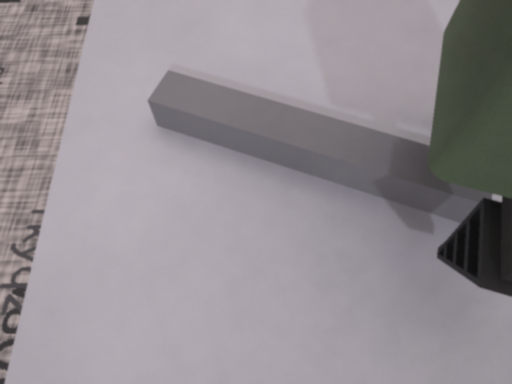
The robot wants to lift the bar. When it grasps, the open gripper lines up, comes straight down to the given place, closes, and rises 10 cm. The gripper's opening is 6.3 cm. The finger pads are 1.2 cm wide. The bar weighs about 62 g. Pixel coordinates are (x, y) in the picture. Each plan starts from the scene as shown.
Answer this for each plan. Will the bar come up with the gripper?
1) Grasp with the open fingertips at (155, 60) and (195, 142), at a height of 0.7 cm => No.
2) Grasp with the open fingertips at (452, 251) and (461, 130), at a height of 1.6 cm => Yes.
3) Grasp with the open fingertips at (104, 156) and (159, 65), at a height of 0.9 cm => No.
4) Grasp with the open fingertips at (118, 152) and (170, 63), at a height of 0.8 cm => No.
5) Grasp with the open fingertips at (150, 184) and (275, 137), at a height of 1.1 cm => No.
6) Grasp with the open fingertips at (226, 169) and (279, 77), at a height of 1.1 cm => Yes.
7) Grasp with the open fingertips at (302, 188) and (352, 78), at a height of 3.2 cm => No.
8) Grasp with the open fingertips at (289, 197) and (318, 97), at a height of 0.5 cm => Yes.
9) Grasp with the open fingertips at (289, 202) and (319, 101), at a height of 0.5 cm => Yes.
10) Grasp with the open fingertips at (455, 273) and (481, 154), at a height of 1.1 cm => Yes.
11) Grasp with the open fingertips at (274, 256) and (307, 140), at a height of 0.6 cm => No.
